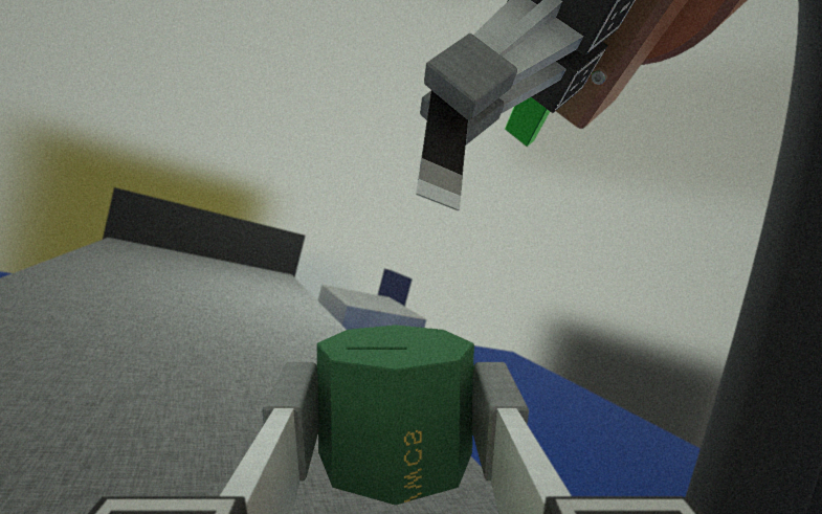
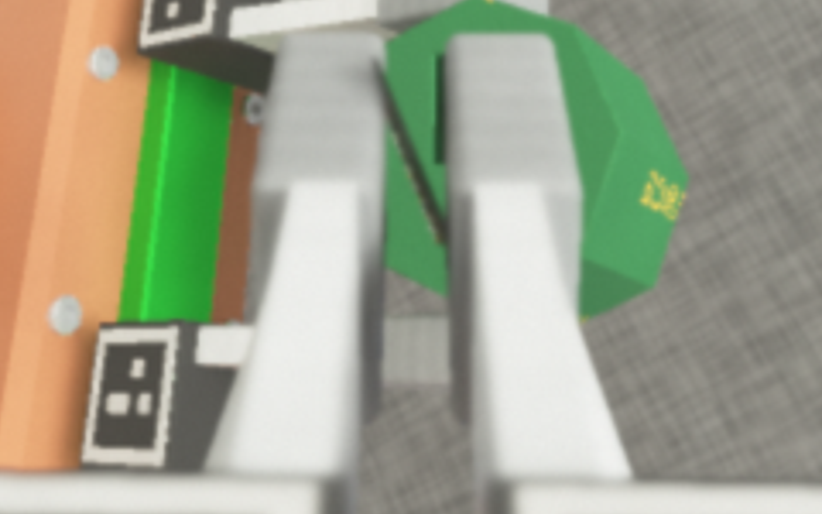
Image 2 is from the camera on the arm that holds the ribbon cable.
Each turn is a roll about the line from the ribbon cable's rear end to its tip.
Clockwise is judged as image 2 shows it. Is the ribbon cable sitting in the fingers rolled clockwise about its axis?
no

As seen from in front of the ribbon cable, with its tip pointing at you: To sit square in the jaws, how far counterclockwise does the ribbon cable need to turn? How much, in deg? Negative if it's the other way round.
+23.5
